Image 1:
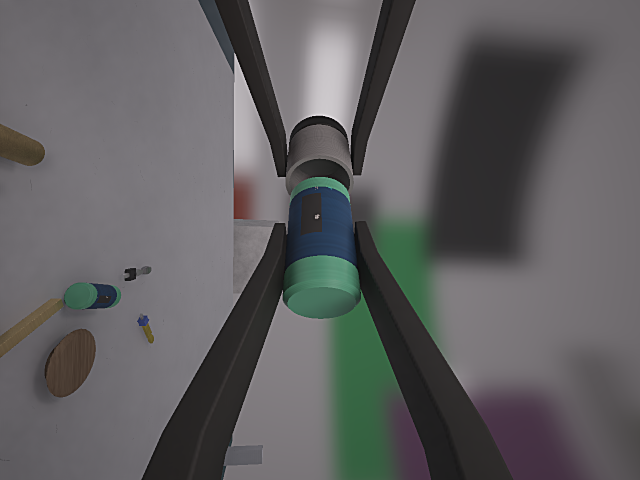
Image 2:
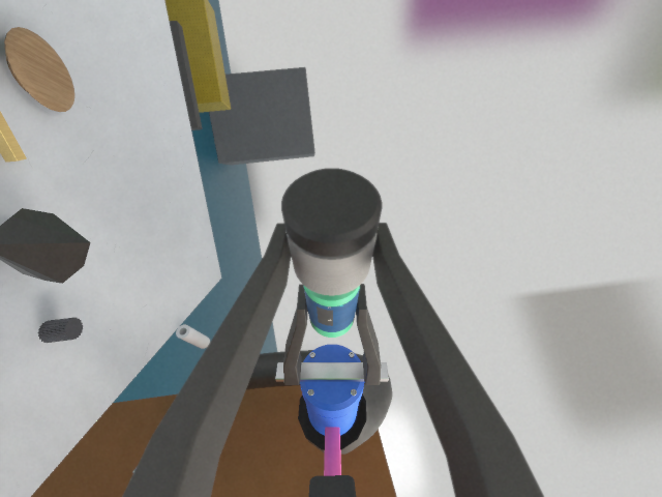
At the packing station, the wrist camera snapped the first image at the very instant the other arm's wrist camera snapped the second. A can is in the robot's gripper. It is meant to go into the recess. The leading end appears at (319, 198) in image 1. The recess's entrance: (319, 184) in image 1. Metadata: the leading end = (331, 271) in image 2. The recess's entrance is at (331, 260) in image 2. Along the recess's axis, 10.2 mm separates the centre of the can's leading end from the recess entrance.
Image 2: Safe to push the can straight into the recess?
Yes. It's lined up and straight, so slide it straight in.

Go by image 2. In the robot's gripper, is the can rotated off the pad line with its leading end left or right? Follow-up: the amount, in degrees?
0 degrees
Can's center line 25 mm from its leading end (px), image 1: (320, 236)
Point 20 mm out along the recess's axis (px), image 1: (320, 212)
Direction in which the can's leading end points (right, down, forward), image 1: [-0.01, -0.77, 0.64]
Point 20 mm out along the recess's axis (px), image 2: (331, 281)
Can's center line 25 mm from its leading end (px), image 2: (331, 294)
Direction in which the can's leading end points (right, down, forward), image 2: [0.00, -0.57, -0.82]
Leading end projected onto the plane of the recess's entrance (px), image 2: (331, 260)
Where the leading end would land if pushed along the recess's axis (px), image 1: (319, 184)
